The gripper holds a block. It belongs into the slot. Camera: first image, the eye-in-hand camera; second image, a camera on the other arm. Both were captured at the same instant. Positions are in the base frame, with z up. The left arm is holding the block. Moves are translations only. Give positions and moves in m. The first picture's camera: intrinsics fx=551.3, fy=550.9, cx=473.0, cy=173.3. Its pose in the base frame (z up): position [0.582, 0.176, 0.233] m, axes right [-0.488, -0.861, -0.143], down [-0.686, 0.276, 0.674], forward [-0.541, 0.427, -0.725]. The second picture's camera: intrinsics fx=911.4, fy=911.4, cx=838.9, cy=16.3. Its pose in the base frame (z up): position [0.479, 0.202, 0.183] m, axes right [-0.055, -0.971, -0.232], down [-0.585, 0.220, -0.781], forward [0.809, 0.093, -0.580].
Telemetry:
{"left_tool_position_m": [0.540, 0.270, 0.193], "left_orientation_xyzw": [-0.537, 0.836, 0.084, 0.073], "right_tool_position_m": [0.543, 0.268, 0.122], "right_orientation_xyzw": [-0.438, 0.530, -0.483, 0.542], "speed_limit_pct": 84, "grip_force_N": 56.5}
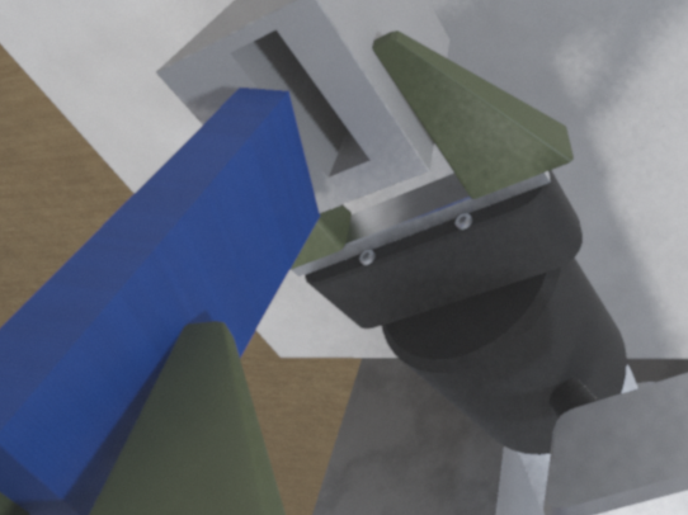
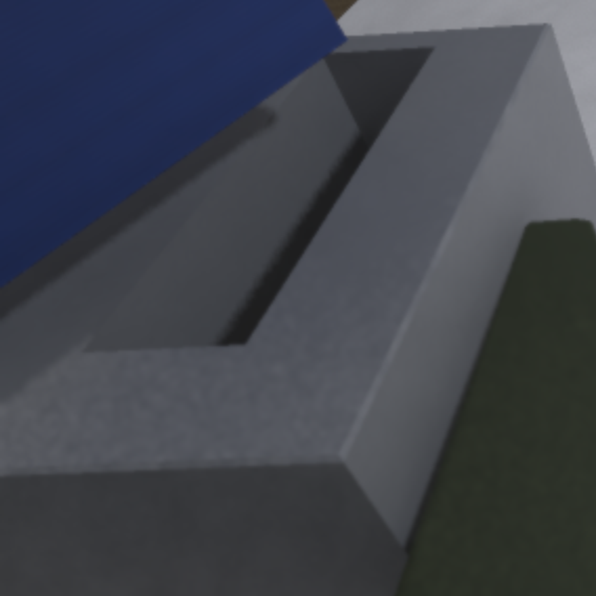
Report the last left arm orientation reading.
[-0.537, 0.836, 0.084, 0.073]

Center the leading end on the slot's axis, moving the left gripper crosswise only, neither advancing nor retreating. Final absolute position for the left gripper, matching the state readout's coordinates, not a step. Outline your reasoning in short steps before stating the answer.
Now at [0.540, 0.270, 0.193]
Move by [0.005, -0.008, -0.001]
x: 0.540 + 0.005 = 0.545
y: 0.270 - 0.008 = 0.262
z: 0.193 - 0.001 = 0.192
So: [0.545, 0.262, 0.192]
